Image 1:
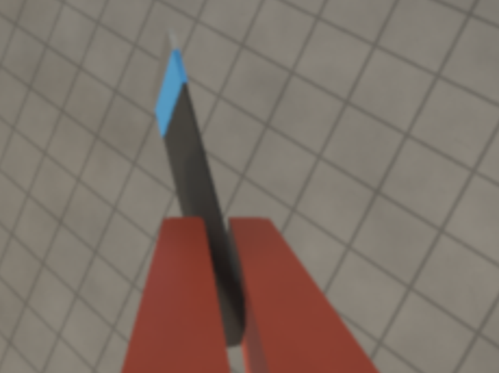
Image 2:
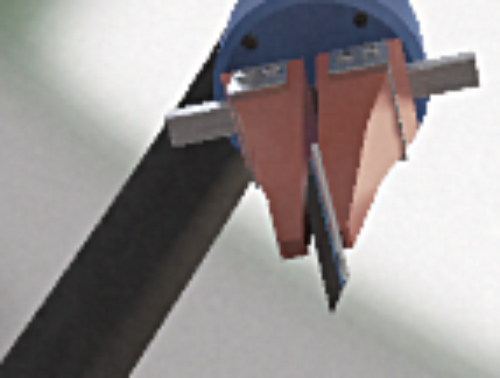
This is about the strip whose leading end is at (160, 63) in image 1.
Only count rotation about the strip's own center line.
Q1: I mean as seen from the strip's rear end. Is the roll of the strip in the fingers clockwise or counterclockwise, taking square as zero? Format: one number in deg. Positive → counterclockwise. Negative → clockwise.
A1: -5
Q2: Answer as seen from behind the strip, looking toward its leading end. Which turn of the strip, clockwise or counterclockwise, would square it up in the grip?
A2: Counterclockwise
